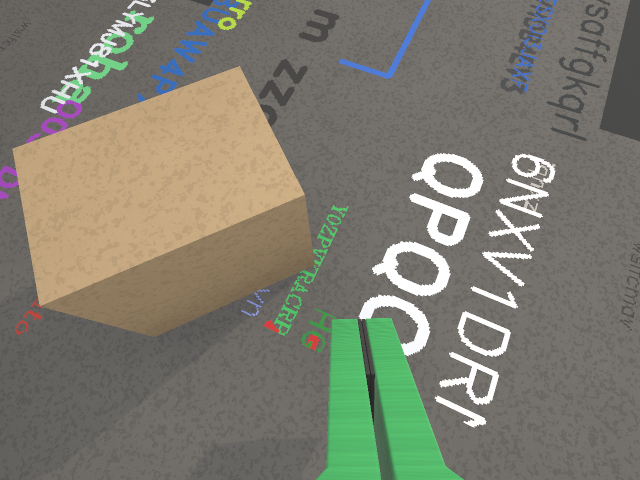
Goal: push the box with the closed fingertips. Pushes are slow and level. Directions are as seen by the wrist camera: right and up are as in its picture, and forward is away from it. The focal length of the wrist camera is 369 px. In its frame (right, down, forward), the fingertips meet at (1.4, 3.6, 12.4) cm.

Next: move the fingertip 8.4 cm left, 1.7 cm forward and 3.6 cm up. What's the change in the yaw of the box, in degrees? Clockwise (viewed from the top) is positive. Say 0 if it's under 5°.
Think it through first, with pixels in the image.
The push goes from (361, 345) to (135, 238).
In the image, it goes mostly left.
The center of mass is at (192, 217). Projected to the push's height, it's at (197, 223).
The push's line passes below the center of mass.
Pushing left, below the center of mass, turns it clockwise.
Answer: 29

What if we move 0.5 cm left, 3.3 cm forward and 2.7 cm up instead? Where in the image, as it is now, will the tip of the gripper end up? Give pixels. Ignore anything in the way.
(339, 259)

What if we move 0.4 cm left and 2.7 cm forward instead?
(344, 326)

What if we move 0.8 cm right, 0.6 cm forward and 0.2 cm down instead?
(382, 346)
